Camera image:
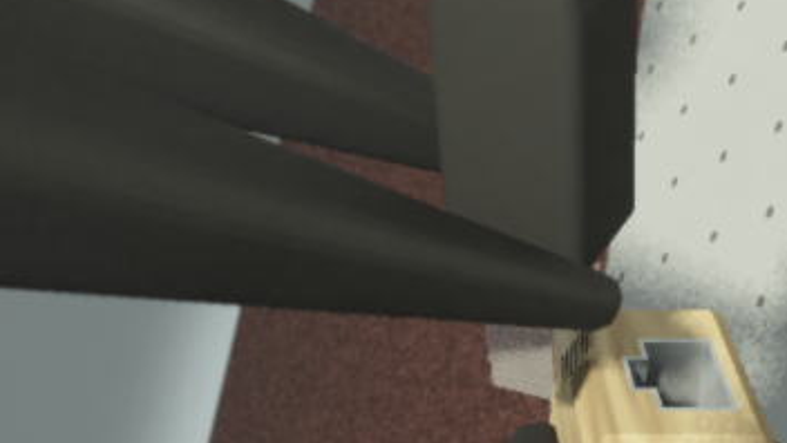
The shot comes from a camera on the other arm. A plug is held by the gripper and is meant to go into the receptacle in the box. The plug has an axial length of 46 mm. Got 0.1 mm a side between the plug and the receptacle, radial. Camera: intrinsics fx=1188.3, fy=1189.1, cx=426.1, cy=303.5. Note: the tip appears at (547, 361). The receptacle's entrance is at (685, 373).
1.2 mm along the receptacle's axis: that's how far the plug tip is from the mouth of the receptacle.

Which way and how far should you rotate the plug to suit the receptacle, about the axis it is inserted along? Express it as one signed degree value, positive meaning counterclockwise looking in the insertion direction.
+29°

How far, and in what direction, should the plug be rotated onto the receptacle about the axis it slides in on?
29 degrees counterclockwise
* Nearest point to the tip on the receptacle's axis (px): (687, 363)
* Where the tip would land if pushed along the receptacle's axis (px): (546, 371)

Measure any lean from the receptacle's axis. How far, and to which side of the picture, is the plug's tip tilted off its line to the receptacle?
4° to the right
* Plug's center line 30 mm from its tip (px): (537, 88)

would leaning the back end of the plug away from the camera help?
yes

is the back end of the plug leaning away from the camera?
no
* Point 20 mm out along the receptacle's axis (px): (710, 196)
